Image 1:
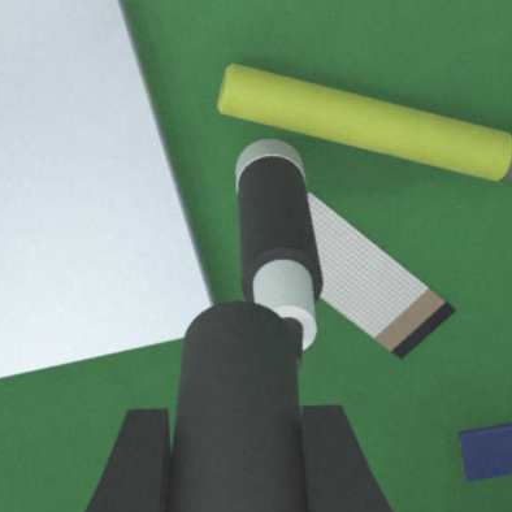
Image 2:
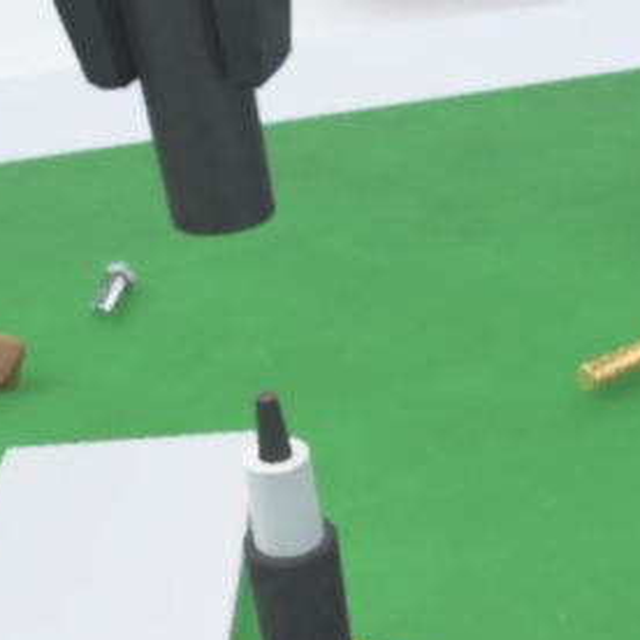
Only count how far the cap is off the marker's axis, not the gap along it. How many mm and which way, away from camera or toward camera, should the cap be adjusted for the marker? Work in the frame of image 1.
17.7 mm away from the camera.

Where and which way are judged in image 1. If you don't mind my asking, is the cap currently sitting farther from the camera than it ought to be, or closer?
closer

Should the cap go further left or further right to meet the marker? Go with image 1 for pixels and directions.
right
